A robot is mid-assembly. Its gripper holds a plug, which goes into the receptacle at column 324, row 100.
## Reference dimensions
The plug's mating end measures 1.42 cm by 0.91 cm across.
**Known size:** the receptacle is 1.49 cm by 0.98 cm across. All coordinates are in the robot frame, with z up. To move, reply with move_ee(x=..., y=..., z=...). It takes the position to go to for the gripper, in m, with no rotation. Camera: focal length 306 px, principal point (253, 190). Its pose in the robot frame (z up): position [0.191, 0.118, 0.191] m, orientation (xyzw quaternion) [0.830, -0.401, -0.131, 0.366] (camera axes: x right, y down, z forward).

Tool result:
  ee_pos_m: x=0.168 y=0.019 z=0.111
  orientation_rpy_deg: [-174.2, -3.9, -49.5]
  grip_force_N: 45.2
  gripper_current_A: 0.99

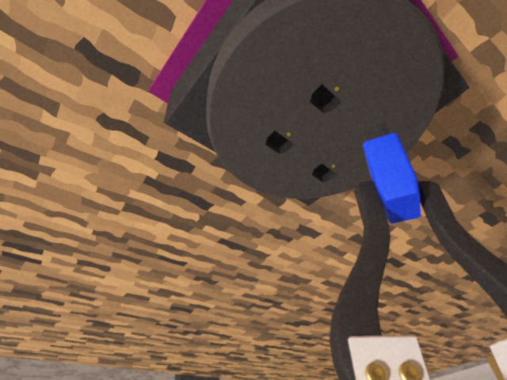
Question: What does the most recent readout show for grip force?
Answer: 45.2 N
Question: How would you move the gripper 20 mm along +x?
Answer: move_ee(x=0.188, y=0.019, z=0.111)
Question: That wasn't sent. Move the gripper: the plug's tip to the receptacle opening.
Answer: move_ee(x=0.160, y=0.036, z=0.087)
